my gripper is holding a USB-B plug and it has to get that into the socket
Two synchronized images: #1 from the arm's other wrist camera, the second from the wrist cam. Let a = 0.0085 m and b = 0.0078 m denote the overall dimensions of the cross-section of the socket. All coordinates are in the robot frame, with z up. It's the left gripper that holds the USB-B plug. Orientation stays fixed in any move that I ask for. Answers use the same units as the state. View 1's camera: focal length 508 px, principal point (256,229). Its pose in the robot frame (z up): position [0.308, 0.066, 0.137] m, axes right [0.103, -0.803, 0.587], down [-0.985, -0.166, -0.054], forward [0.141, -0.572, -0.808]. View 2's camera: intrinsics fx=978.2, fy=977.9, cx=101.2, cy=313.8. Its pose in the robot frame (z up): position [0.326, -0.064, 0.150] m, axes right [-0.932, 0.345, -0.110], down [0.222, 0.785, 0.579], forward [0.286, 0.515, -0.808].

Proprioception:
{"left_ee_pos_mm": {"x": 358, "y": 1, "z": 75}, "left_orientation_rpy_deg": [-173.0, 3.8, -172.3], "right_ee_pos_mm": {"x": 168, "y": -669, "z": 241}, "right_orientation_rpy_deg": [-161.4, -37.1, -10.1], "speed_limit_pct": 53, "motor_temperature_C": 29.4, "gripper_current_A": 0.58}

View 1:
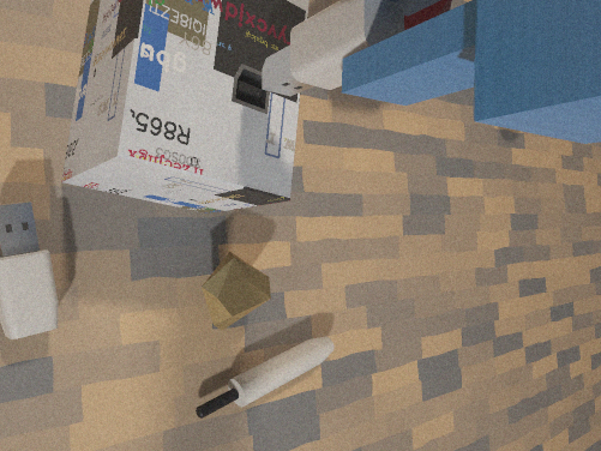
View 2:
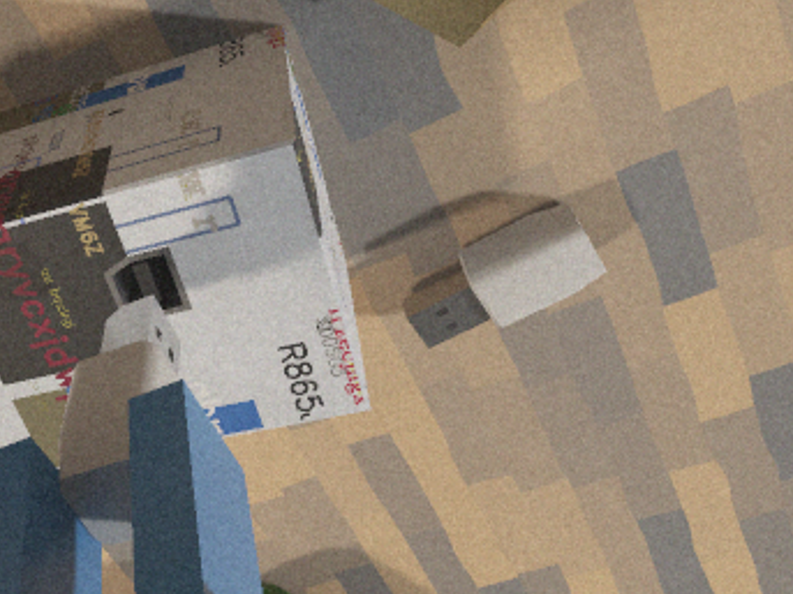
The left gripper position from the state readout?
{"x": 358, "y": 1, "z": 75}
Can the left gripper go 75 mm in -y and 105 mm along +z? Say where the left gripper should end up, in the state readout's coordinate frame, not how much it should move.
{"x": 358, "y": -74, "z": 180}
